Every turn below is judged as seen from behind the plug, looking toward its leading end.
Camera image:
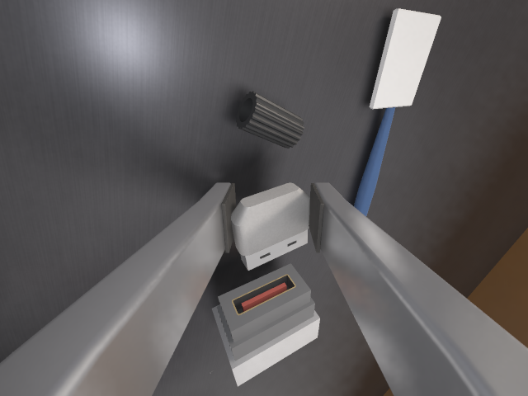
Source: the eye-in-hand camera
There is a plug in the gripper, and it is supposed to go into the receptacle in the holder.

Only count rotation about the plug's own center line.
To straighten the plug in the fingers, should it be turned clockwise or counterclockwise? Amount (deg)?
Clockwise, 29 degrees
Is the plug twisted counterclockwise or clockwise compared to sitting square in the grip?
Counterclockwise
